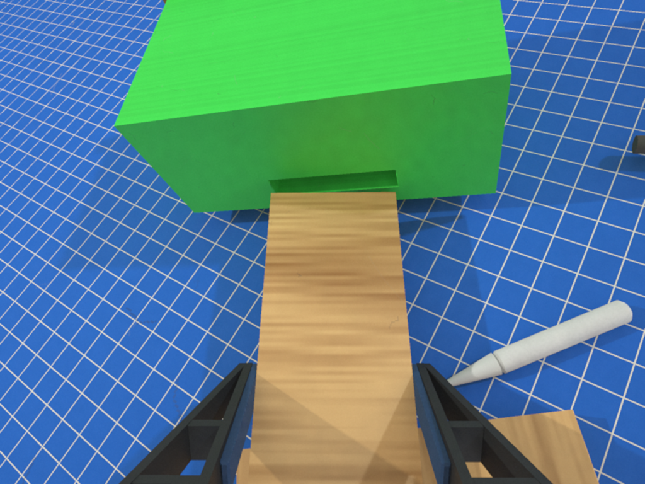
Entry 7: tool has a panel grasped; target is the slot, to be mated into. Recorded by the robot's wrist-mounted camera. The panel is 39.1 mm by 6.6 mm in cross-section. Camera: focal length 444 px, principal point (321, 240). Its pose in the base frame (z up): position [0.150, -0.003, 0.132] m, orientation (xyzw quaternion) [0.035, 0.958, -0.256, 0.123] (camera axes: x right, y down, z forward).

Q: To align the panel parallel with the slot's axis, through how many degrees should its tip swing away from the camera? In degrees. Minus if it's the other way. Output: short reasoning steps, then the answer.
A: If it were straight, the panel would be seen about 56° from end-on
It's seen about 55° from end-on
Its back end leans 56 - 55 = 1° closer to the camera, so its tip points farther from the camera
=> -1
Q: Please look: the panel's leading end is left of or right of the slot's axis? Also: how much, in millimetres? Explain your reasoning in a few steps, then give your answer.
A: Tip at (333, 198), slot at (332, 183)
Gap along the axis ≈ 3.7 mm
Pushed straight in, it lands at (334, 188)
Its miss has a component of 2.1 px right
Scale that way ≈ 3.11 px/mm
Offset = 2.1 / 3.11 = 0.7 mm
=> 0.7 mm right
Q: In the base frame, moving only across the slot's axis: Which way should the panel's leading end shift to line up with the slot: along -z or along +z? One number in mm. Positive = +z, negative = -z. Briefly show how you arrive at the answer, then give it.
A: Move right ≈ -0.7 mm, along [-0.95, 0.10, -0.29]
Move farther from the camera ≈ -2.7 mm, along [0.29, -0.03, -0.96]
z: -0.7 × -0.29 + -2.7 × -0.96 = 2.8 mm
=> 2.8
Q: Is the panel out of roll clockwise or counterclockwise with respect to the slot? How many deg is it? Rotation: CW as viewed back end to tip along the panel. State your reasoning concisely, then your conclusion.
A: Across its tip, its midline runs from (272, 198) to (394, 197)
Matched to the slot, that would run from (275, 206) to (394, 189)
So it's rolled about 13° clockwise
=> 13° clockwise
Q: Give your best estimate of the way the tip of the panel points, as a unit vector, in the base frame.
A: [-0.01, -1.00, 0.00]
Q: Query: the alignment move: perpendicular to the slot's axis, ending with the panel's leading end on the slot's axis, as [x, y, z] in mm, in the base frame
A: [-0.1, 0.0, 2.8]
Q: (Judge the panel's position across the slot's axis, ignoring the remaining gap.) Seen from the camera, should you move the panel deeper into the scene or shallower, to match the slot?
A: Shallower
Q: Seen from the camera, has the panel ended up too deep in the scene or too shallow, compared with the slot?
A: Too deep
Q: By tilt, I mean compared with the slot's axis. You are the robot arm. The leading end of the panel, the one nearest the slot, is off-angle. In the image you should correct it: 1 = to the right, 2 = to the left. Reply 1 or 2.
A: 1
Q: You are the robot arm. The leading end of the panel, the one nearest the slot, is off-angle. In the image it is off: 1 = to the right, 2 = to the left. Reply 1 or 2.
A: 2
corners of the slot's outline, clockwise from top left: (268, 180), (395, 170), (398, 186), (276, 195)
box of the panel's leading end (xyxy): [270, 191, 395, 204]
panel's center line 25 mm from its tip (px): (333, 268)
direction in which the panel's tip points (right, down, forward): [0.01, -0.87, 0.50]
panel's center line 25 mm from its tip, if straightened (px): (325, 268)
